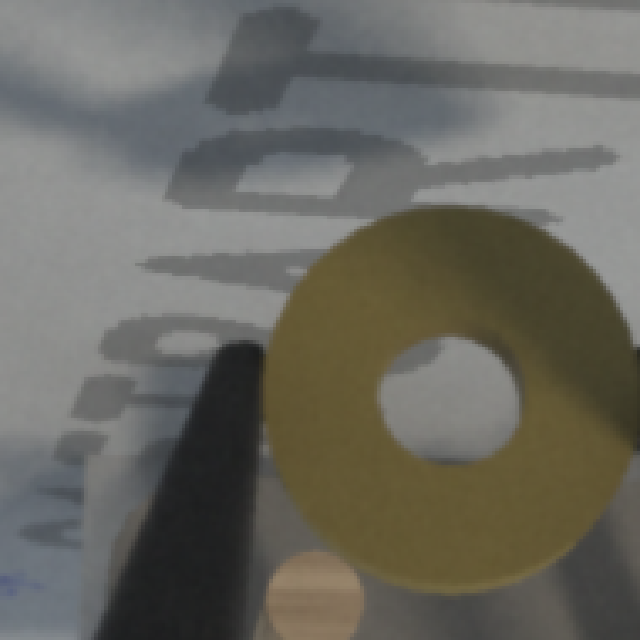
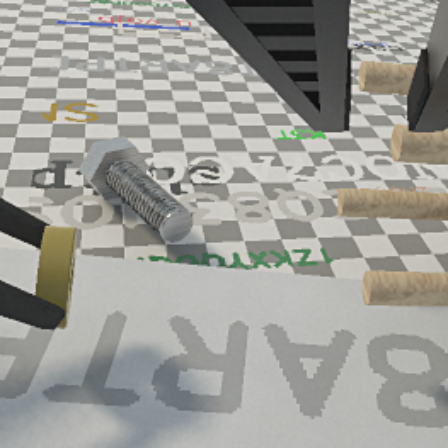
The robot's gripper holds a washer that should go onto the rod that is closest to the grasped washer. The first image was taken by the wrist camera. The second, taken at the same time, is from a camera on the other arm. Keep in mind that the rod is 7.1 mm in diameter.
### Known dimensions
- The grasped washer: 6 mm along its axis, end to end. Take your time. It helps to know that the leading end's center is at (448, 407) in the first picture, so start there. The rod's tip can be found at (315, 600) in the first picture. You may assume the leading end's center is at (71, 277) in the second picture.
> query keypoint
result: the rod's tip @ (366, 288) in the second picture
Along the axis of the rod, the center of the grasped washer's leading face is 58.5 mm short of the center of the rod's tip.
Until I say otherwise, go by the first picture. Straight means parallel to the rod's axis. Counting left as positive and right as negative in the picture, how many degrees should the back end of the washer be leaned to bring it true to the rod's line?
-4°
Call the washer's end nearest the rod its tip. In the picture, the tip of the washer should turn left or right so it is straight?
left
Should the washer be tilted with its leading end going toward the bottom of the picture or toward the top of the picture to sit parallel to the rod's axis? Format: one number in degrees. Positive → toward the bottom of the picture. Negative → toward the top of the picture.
+4
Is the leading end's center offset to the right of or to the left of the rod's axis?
right
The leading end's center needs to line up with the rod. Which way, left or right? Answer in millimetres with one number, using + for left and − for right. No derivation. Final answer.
+3
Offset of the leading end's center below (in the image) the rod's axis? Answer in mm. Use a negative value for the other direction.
-1
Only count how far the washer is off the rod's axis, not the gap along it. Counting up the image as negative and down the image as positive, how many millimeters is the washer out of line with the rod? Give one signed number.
-1 mm
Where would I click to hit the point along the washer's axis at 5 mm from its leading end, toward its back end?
(451, 392)
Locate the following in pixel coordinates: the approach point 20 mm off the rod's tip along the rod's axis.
(335, 553)
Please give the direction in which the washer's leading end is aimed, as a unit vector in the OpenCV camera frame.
[-0.01, 0.31, 0.95]
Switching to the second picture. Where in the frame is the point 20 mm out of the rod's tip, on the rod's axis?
(270, 286)
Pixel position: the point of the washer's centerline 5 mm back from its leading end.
(44, 276)
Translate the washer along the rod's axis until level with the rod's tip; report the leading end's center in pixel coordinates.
(362, 282)
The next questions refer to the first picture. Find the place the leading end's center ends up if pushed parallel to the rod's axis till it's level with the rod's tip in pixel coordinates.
(359, 584)
